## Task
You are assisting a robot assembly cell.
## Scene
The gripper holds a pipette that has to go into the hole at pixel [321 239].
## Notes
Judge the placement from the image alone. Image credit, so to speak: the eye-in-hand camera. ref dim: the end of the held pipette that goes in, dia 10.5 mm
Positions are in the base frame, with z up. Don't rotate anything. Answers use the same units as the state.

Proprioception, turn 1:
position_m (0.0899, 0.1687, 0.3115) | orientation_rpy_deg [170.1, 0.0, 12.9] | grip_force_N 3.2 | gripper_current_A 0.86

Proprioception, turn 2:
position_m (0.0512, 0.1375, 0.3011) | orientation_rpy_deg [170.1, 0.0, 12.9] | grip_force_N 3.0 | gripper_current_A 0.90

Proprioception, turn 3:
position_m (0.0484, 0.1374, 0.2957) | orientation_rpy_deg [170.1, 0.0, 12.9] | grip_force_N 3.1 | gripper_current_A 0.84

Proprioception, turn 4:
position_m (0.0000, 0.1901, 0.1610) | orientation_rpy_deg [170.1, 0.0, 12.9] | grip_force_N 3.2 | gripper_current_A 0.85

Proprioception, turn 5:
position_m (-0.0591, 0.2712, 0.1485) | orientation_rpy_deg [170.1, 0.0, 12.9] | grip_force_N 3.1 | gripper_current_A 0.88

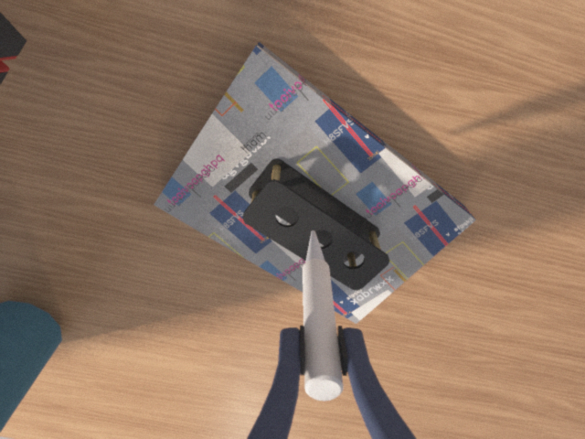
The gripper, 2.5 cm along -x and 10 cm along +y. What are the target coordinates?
(-0.0841, 0.3712, 0.1485)
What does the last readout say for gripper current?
0.88 A
